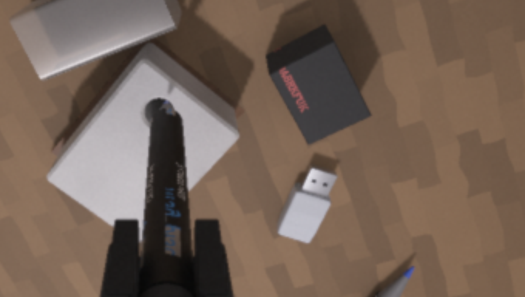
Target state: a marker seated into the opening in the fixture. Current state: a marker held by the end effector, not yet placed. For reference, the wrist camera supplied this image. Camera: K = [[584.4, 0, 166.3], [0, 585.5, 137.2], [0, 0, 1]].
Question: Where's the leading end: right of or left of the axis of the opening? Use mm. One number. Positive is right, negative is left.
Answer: 2.1
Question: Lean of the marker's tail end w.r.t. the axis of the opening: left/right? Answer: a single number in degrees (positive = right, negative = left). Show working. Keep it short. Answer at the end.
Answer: Leading end at (166, 102)
50 mm back along its center line: (166, 155)
If it were straight, that would be at (159, 156)
The difference has a component of 7.3 px right
At about 3.38 px/mm, that's 7.3 / 3.38 = 2.2 mm
Its tail end leans asin(2.2 / 50) = 3° that way, so its leading end points left
=> 3
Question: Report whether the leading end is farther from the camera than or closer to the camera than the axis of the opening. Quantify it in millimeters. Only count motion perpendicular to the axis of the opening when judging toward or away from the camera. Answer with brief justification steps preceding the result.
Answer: Leading end at (166, 102), opening at (159, 113)
Gap along the axis ≈ 3.0 mm
Pushed straight in, it lands at (167, 99)
Its miss has a component of 14.9 px closer to the camera
Scale that way ≈ 2.48 px/mm
Offset = 14.9 / 2.48 = 6.0 mm
=> 6.0 mm closer
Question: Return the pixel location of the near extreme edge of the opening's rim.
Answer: (161, 98)
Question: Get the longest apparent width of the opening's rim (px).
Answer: 31
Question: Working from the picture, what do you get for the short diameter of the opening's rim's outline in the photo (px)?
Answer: 29
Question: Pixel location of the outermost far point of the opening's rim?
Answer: (157, 127)
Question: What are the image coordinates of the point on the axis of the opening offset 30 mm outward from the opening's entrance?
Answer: (154, 143)
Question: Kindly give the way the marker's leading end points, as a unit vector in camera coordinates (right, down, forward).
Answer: [0.00, -0.37, 0.93]
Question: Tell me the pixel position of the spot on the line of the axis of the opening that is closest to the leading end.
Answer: (158, 116)
